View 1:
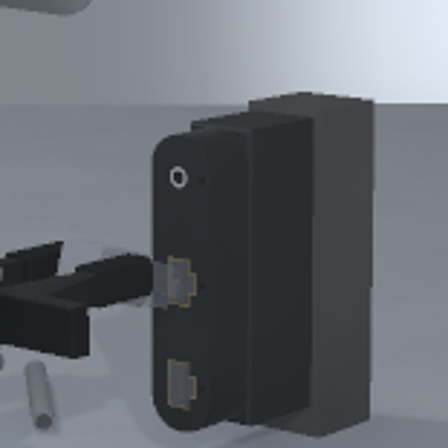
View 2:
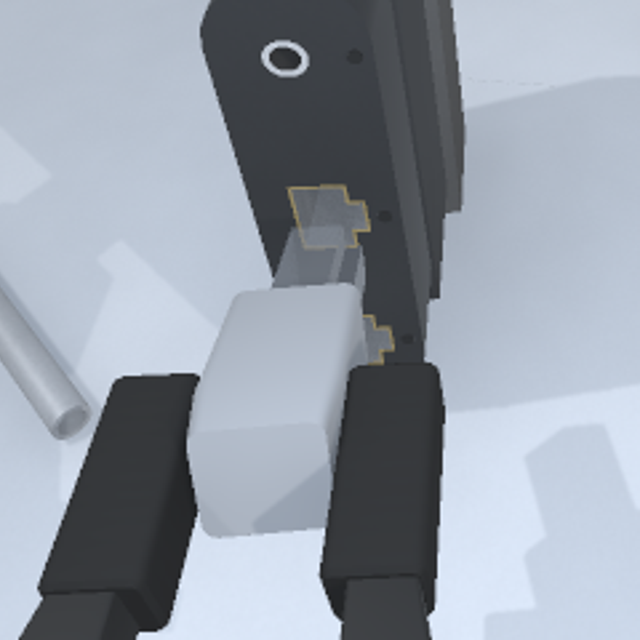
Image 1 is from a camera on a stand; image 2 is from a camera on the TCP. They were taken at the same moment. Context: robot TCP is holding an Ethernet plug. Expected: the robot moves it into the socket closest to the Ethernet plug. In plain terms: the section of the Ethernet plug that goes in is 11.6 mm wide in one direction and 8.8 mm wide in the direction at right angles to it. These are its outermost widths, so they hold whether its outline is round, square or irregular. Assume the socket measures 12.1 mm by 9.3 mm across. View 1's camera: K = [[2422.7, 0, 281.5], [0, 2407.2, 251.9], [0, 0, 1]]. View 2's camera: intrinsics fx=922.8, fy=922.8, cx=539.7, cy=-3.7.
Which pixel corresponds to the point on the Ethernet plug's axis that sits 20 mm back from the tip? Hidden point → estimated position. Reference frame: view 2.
(295, 364)
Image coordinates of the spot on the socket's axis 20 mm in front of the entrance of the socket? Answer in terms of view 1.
(129, 294)
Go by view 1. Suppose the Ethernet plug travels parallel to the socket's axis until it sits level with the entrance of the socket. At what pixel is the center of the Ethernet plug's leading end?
(181, 281)
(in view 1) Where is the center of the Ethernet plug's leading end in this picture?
(161, 286)
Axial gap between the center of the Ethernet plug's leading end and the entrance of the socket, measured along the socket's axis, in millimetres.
8 mm
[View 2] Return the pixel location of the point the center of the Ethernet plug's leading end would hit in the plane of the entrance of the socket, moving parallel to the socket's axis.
(331, 215)
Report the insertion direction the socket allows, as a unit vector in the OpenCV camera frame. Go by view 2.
[-0.03, -0.58, 0.81]
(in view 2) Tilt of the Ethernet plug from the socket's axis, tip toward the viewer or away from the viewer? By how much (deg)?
18.8° away
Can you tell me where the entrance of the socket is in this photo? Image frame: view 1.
(178, 281)
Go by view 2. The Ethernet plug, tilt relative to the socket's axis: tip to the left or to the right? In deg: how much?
2.7° right
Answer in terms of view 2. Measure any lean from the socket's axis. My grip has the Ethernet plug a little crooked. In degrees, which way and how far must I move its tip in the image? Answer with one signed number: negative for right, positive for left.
2.7°
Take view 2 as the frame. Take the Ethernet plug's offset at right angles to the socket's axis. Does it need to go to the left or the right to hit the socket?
left
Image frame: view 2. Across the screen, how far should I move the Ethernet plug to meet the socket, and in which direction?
1 mm to the left
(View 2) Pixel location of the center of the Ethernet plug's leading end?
(322, 264)
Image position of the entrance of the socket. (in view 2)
(324, 218)
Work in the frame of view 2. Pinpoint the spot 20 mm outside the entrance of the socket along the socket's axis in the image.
(298, 344)
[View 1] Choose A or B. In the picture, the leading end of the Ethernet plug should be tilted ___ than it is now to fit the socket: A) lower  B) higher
B
